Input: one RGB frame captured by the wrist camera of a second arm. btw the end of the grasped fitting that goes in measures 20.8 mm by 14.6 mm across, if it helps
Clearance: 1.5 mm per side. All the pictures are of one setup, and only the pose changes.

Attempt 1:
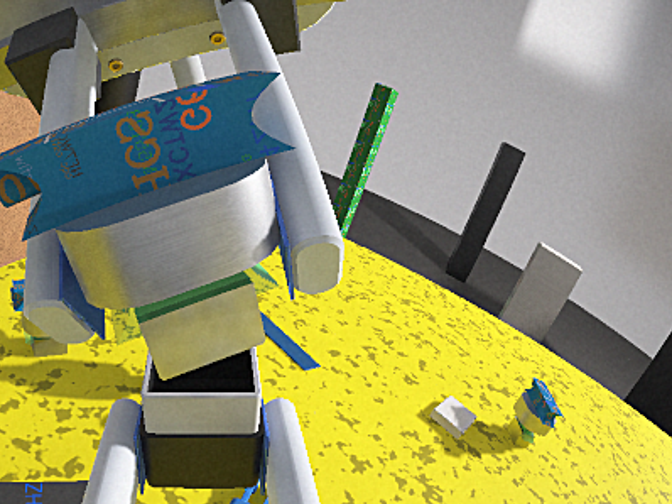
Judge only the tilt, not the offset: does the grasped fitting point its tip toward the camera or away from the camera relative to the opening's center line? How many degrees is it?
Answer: Away, 1°
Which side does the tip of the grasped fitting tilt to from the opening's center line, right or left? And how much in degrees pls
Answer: Right, 14°
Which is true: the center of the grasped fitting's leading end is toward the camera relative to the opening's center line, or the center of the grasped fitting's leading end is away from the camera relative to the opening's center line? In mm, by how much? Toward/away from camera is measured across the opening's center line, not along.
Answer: Toward, 10.5 mm
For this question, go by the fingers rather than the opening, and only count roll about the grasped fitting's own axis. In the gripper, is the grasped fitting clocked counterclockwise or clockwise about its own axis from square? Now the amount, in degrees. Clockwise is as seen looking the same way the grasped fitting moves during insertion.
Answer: Counterclockwise, 15°
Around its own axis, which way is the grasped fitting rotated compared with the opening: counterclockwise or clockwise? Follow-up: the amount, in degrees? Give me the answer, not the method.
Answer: Counterclockwise, 15°
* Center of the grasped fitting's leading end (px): [204, 342]
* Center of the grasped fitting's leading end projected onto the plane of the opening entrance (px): [205, 397]

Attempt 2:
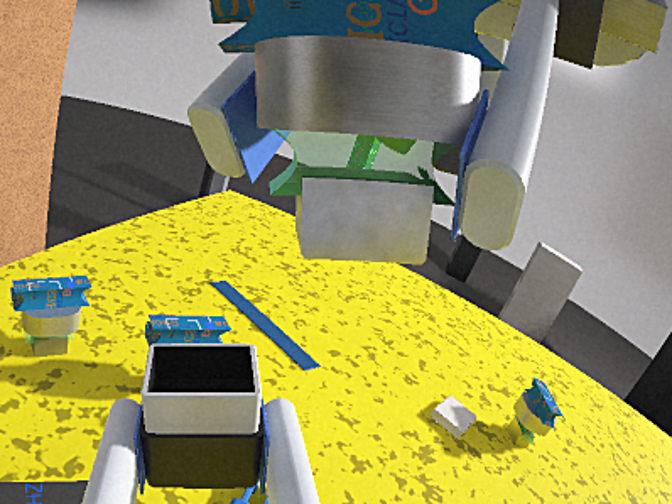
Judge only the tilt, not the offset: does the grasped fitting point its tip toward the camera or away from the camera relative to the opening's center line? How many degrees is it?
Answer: Toward, 6°
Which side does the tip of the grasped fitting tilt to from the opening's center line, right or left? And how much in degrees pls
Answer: Right, 4°
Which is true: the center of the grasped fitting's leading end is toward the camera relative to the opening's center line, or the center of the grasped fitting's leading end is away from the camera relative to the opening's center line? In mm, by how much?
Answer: Toward, 8.2 mm
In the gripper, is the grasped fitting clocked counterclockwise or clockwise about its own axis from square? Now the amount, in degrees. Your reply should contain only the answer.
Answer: Counterclockwise, 31°
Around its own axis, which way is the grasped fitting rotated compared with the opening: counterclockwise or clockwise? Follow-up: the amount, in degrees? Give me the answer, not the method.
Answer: Clockwise, 6°
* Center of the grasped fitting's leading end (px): [356, 248]
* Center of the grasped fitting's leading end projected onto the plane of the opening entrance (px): [327, 403]

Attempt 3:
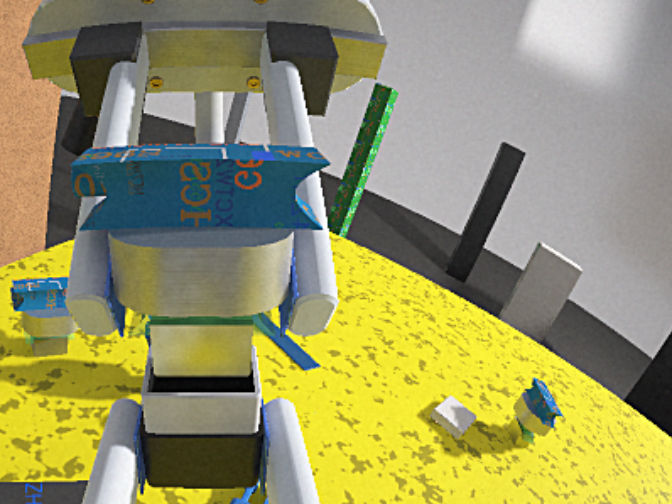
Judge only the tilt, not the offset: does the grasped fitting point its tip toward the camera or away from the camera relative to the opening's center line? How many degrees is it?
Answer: 0°
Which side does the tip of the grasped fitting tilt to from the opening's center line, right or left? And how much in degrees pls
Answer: 0°
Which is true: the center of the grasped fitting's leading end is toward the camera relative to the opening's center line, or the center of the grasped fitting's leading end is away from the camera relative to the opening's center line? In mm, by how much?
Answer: 0.0 mm
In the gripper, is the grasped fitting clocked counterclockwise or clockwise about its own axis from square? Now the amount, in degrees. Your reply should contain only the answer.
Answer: 0°
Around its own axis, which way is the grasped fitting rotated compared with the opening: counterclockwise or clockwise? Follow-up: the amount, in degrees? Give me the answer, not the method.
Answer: 0°
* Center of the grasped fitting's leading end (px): [202, 357]
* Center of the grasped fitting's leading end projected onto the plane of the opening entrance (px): [202, 367]

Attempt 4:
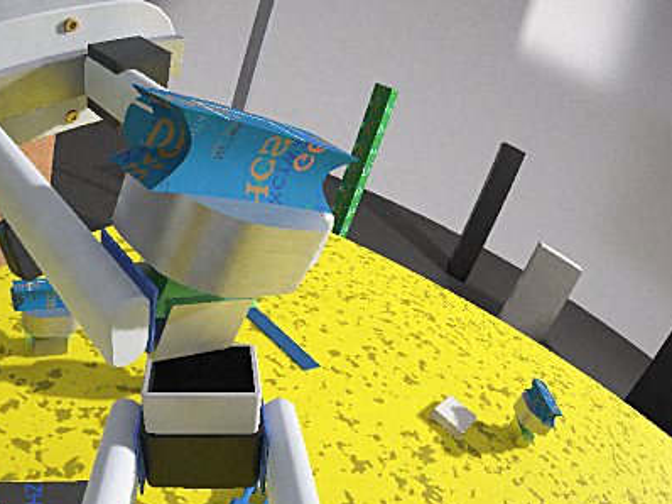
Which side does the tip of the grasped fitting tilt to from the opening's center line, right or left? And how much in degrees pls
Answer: Left, 20°
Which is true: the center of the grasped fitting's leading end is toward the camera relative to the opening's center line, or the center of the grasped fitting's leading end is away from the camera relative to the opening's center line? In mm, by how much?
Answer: Toward, 3.9 mm
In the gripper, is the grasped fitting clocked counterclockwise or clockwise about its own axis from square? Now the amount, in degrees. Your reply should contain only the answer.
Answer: Clockwise, 4°
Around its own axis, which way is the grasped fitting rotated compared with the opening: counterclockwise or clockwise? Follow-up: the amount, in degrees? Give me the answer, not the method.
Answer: Counterclockwise, 38°
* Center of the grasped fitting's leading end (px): [173, 333]
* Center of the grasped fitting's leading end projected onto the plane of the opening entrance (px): [176, 379]

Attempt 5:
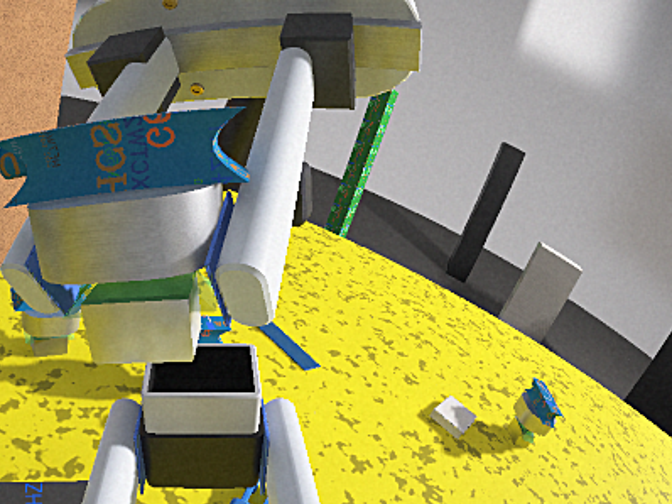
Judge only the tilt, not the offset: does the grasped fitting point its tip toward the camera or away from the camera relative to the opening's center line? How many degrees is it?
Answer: Toward, 7°
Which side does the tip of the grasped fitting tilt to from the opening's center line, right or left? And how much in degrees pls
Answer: Right, 4°
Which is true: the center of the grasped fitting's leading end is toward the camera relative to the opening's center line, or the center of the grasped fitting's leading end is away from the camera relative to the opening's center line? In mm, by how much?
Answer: Toward, 4.7 mm
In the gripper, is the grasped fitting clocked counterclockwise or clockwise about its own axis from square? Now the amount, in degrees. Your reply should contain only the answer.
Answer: Counterclockwise, 13°
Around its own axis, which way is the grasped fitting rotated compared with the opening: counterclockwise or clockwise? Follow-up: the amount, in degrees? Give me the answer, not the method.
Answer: Clockwise, 5°
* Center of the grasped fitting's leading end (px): [149, 346]
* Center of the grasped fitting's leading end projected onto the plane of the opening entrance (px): [152, 383]

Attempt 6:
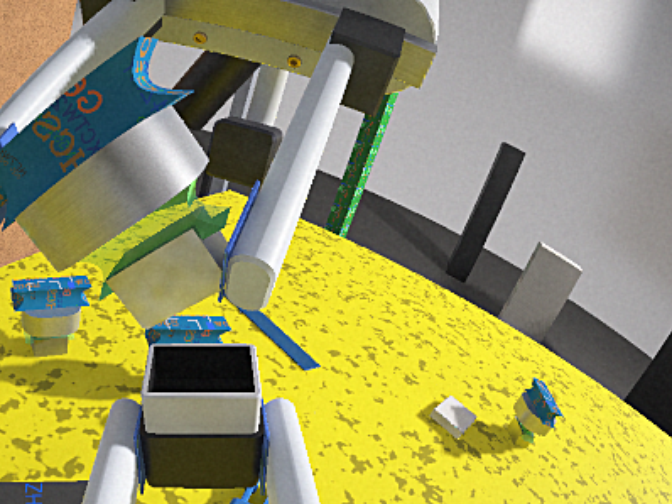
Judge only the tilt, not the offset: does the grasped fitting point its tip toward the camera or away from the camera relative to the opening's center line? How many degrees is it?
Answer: Toward, 7°
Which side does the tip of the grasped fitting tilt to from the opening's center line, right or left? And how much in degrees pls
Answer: Right, 32°
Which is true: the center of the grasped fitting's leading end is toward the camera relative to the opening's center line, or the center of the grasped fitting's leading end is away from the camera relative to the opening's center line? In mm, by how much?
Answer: Away, 0.1 mm
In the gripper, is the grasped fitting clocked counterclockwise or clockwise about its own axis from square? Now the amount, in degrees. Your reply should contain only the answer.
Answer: Counterclockwise, 13°
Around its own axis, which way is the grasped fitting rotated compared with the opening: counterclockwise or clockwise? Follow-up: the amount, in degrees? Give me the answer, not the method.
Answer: Clockwise, 6°
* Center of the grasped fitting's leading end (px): [192, 292]
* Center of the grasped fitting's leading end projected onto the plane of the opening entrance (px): [193, 367]

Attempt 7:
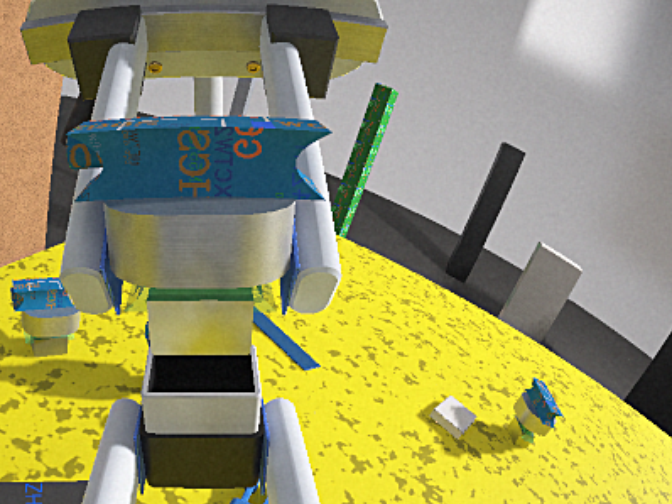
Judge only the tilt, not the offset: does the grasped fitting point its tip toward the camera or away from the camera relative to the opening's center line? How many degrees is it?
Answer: 0°
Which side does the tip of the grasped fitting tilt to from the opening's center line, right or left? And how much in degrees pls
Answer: 0°
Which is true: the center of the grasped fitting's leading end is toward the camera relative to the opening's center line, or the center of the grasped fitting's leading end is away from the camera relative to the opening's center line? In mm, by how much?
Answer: 0.0 mm
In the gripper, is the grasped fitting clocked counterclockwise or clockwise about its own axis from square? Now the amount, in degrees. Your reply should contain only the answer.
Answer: 0°
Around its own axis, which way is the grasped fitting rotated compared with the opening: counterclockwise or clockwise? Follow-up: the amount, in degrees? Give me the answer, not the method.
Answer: 0°
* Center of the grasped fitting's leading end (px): [201, 336]
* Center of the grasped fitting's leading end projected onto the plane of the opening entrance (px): [201, 367]

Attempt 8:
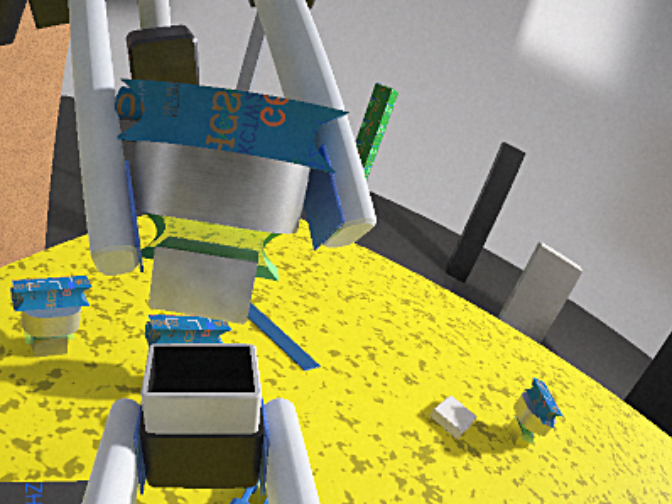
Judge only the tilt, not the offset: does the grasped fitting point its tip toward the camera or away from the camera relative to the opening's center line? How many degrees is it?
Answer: Toward, 13°
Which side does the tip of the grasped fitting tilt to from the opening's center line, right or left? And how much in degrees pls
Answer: Left, 9°
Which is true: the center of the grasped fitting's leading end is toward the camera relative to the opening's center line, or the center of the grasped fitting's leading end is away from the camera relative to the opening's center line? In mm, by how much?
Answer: Away, 4.0 mm
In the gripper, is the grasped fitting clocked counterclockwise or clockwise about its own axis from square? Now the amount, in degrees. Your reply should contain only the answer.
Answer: Clockwise, 17°
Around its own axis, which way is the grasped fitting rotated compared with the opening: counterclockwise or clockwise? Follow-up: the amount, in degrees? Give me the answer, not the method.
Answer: Clockwise, 8°
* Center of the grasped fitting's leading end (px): [201, 306]
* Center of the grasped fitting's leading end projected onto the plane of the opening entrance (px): [201, 357]
